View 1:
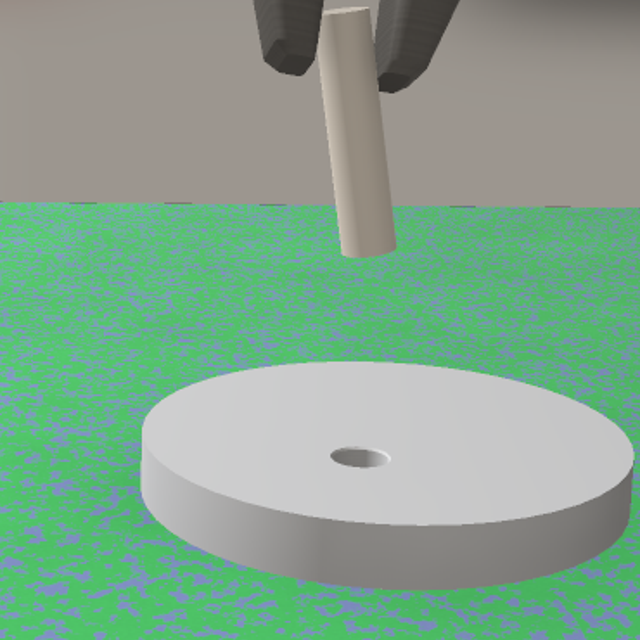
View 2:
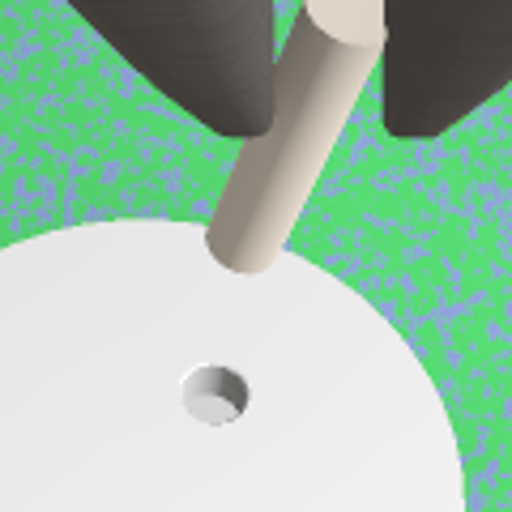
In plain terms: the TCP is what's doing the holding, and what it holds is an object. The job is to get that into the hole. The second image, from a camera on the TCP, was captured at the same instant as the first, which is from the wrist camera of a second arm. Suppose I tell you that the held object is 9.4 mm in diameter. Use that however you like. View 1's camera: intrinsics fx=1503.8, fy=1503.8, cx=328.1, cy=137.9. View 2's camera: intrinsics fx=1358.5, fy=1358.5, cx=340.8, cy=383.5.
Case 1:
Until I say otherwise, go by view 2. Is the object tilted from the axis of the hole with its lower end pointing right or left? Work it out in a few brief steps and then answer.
Lower end at (242,242)
30 mm back along its center line: (316,82)
If it were straight, that would be at (271,76)
The difference has a component of 44.7 px right
At about 9.39 px/mm, that's 44.7 / 9.39 = 4.8 mm
Its upper end leans asin(4.8 / 30) = 9° that way, so its lower end points left
=> Left
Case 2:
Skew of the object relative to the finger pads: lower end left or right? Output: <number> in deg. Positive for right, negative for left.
-18
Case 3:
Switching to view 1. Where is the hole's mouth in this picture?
(360,456)
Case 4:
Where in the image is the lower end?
(369,250)
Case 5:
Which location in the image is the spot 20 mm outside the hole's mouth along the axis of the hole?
(365,344)
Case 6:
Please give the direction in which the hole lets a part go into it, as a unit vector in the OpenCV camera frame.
[-0.04, 0.99, 0.13]
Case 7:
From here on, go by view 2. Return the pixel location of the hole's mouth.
(214,392)
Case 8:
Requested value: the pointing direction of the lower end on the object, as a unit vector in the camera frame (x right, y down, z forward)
[-0.32, 0.49, 0.81]
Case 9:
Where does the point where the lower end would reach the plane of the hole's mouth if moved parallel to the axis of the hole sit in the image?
(215,388)
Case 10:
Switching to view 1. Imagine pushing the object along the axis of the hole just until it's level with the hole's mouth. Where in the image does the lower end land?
(360,458)
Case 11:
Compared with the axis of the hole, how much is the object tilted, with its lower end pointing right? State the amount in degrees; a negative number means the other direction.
9
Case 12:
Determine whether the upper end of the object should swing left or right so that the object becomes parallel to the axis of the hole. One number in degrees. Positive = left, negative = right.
-9
